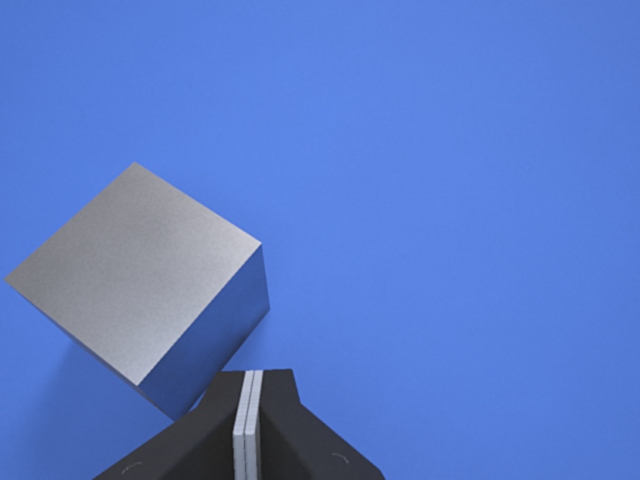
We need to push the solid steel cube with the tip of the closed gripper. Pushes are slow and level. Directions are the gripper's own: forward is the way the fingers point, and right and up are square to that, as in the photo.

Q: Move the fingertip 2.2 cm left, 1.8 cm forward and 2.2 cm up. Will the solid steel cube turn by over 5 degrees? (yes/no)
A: no
